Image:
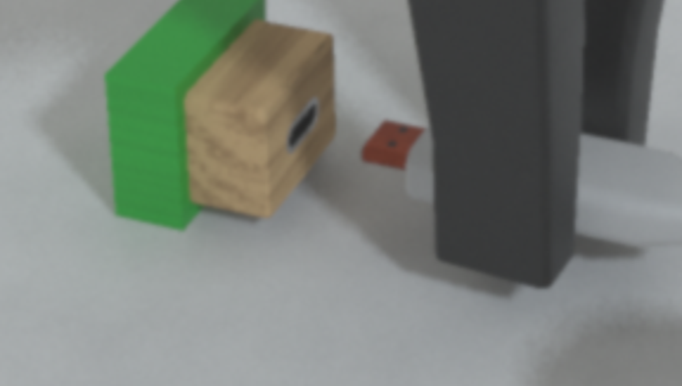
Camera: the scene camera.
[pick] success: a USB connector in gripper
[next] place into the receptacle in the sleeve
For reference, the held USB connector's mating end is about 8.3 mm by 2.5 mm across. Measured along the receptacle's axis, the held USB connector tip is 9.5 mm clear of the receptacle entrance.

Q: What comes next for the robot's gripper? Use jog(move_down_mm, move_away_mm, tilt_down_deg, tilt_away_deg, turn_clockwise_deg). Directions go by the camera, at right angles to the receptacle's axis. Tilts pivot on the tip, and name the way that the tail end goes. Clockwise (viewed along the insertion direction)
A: jog(-0.1, 0.0, 0, 0, 0)

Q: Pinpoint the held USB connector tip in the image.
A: (372, 140)

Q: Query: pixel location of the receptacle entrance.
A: (302, 125)

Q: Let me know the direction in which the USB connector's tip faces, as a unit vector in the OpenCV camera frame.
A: [-0.91, -0.19, 0.38]

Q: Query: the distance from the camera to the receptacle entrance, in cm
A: 29.2 cm

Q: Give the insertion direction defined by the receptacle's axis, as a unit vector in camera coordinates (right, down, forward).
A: [-0.91, -0.18, 0.37]

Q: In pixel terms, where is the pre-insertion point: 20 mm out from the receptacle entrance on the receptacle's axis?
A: (452, 156)

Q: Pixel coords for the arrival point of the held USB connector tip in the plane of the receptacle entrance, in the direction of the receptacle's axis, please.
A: (302, 125)
